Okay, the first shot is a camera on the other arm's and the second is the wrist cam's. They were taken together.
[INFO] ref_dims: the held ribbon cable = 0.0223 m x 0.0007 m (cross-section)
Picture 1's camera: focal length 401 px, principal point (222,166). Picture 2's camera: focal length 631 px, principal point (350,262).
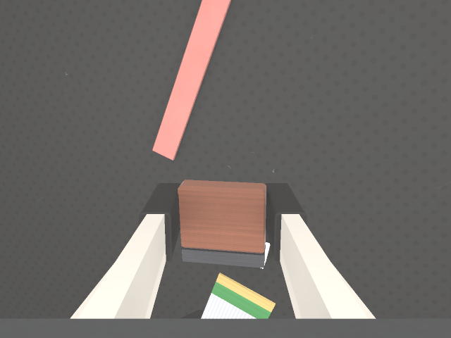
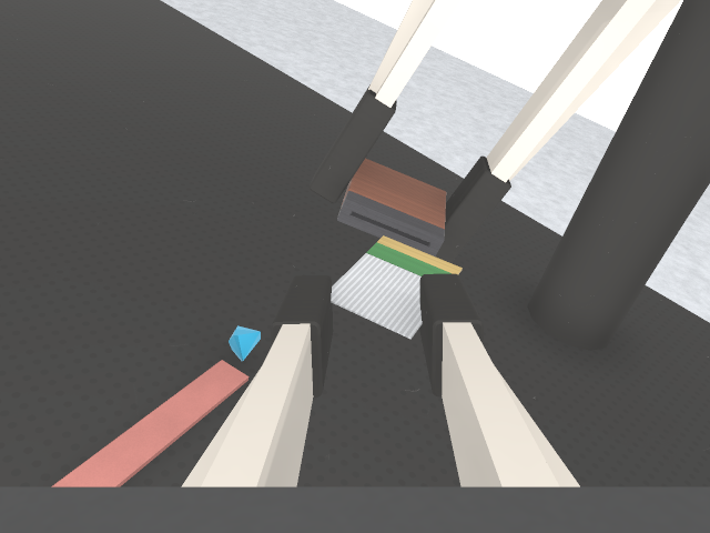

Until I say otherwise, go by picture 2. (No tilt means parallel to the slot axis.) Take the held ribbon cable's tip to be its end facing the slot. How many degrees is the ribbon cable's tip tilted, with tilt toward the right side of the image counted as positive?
20°
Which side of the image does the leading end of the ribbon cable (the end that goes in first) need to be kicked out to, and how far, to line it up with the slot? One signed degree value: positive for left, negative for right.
20°
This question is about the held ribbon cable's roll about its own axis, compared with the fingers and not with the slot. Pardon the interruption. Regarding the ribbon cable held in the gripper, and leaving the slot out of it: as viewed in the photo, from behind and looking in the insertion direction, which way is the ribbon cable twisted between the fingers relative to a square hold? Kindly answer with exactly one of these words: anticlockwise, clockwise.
clockwise
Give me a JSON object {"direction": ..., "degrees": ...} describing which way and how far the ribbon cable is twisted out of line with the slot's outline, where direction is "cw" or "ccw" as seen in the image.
{"direction": "ccw", "degrees": 12}
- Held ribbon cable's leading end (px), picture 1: (246,288)
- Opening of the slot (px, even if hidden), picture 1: (224,258)
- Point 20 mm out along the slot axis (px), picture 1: (225,304)
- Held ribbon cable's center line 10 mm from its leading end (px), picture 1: (238,307)
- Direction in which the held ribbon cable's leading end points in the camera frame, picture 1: [0.29, -0.84, -0.47]
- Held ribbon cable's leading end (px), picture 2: (421,252)
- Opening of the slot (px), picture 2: (390,229)
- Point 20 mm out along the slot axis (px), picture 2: (383,271)
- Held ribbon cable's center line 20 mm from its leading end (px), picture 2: (388,290)
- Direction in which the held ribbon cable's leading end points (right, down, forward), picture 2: [0.47, -0.46, 0.75]
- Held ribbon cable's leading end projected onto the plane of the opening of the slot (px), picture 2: (423,233)
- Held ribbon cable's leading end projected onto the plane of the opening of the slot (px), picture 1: (246,265)
